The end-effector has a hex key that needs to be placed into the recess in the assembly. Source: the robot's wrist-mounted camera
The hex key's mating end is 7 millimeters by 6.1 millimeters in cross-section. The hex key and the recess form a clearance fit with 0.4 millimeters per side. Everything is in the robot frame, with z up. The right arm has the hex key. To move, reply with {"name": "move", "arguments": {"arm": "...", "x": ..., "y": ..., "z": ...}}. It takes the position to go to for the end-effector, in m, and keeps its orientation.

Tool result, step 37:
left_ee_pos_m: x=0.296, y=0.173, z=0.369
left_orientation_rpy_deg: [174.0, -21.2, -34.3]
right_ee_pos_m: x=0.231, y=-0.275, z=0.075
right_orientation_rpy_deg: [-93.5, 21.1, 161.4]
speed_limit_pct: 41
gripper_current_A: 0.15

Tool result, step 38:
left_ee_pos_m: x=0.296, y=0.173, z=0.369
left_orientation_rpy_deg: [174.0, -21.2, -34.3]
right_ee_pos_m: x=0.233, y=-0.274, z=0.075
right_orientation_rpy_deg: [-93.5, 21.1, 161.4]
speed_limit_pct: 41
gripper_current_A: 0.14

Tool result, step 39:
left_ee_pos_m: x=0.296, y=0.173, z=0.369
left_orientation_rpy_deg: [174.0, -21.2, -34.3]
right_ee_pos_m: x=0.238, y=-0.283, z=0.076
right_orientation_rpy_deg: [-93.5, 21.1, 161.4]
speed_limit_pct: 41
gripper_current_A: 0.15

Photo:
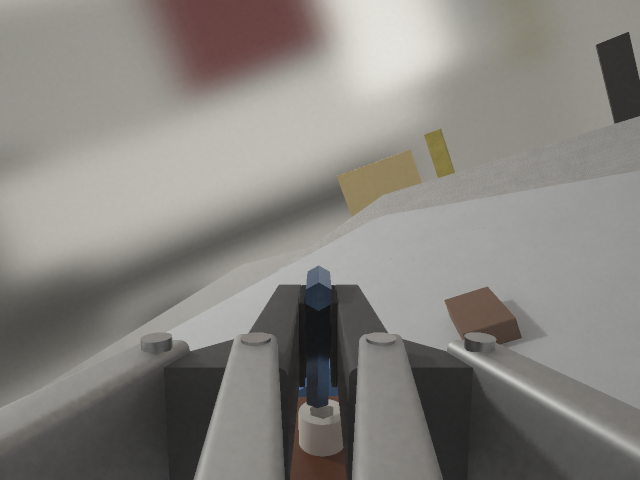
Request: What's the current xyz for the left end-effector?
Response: x=0.296, y=0.173, z=0.369
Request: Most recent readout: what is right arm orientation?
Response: [-93.5, 21.1, 161.4]
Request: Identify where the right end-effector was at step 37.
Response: x=0.231, y=-0.275, z=0.075
